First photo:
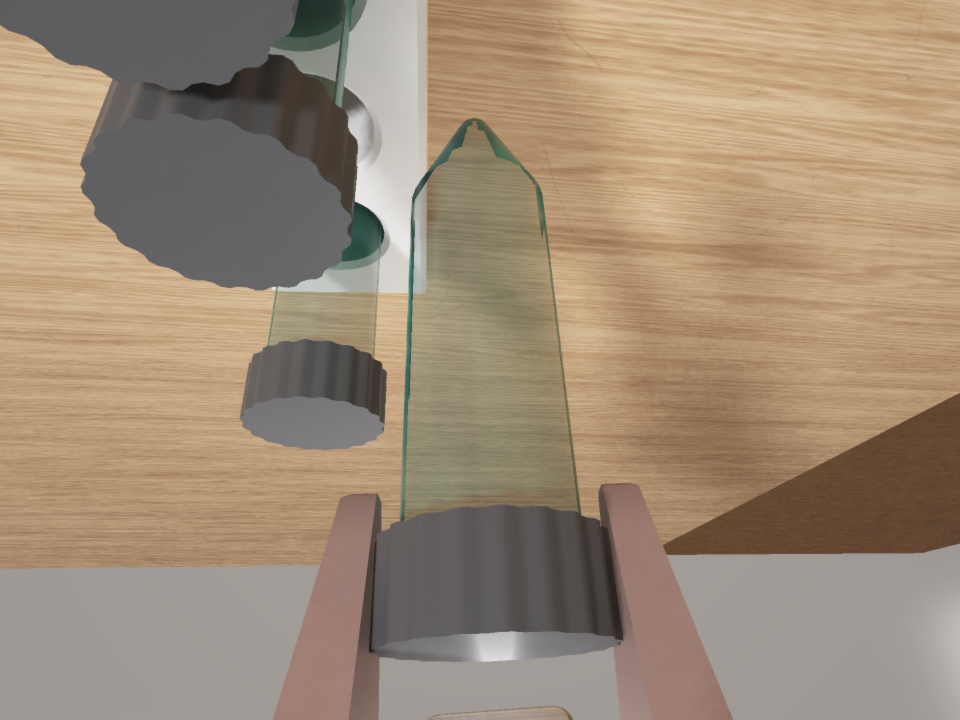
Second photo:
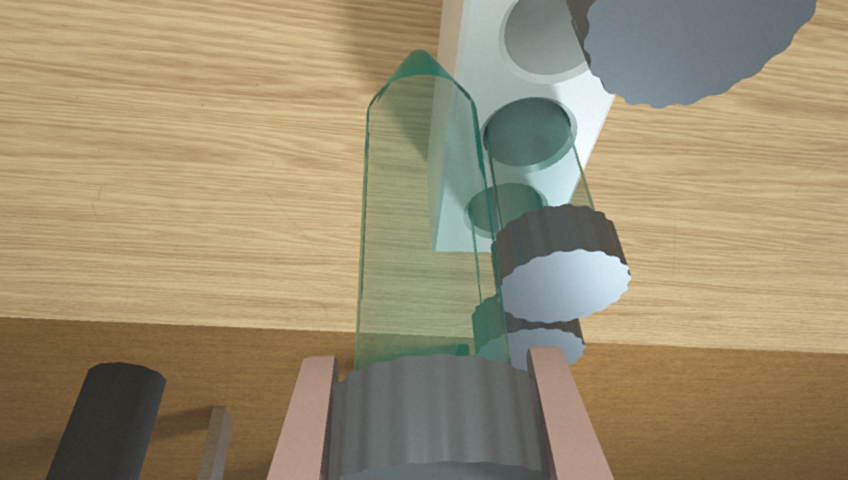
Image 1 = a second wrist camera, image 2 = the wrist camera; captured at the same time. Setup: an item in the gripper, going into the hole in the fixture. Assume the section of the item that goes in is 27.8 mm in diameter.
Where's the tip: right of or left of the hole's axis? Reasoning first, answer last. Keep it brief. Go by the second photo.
Tip at (419, 60), hole at (557, 33)
Gap along the axis ≈ 5.4 mm
Pushed straight in, it lands at (418, 49)
Its miss has a component of 139.8 px left
Scale that way ≈ 3.62 px/mm
Offset = 139.8 / 3.62 = 38.6 mm
Final answer: left

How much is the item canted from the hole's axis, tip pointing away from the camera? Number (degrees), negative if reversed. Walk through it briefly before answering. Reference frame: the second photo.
If it were straight, the item would be seen about 32° from end-on
It's seen about 35° from end-on
Its back end leans 35 - 32 = 3° away from the camera, so its tip points toward the camera
Final answer: -3
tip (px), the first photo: (474, 131)
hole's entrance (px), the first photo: (312, 132)
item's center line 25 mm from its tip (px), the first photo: (477, 208)
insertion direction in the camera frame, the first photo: [-0.03, -0.88, 0.48]
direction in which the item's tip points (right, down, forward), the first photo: [-0.03, -0.85, 0.52]
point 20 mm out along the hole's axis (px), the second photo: (572, 74)
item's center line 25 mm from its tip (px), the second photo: (421, 121)
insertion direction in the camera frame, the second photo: [-0.03, -0.78, 0.62]
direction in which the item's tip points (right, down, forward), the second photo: [-0.03, -0.81, 0.58]
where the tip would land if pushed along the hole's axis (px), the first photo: (473, 114)

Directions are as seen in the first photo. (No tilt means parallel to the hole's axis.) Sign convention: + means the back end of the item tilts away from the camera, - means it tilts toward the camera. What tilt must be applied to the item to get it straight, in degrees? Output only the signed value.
+3
